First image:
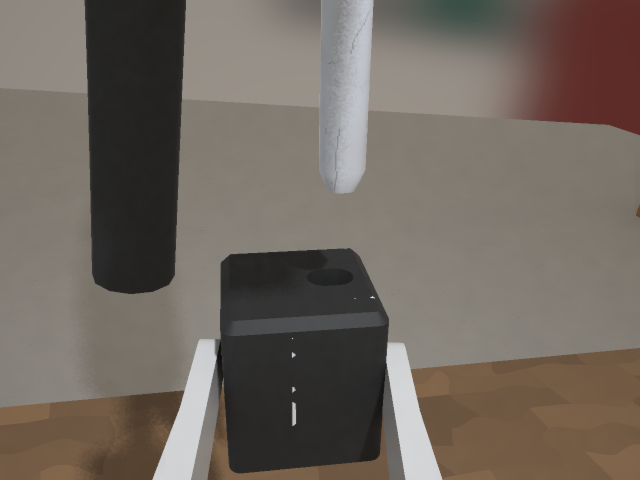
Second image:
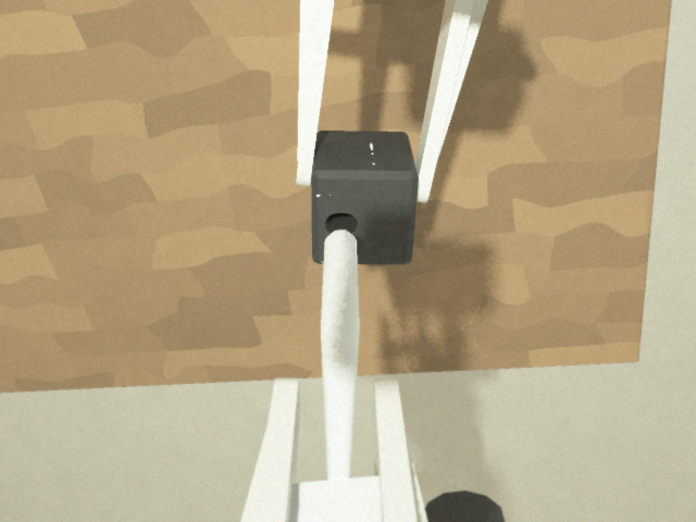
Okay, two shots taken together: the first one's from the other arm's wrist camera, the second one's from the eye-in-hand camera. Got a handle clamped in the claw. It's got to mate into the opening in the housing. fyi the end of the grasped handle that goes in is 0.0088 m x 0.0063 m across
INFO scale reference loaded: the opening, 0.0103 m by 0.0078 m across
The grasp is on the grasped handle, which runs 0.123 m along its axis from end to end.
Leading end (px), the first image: x=341, y=189
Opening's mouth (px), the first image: x=330, y=276
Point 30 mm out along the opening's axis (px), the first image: x=333, y=141
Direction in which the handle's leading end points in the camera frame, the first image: [-0.01, 0.91, 0.40]
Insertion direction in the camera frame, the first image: [-0.01, 0.91, 0.41]
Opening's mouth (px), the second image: x=341, y=224
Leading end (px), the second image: x=340, y=235
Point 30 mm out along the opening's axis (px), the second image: x=341, y=275
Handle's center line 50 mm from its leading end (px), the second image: x=339, y=350
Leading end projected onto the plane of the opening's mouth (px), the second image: x=340, y=199
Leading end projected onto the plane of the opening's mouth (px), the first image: x=338, y=296
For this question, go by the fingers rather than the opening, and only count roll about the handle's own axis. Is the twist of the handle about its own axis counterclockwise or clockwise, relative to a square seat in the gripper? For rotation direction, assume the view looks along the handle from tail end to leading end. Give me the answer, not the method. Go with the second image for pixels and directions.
Counterclockwise
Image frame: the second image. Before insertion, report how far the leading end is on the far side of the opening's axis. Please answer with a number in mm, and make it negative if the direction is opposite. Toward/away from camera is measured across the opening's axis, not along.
-9
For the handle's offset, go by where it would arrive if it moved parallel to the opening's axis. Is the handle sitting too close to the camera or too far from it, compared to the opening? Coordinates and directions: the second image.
Too close
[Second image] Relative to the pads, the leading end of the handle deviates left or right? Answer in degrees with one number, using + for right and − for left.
0
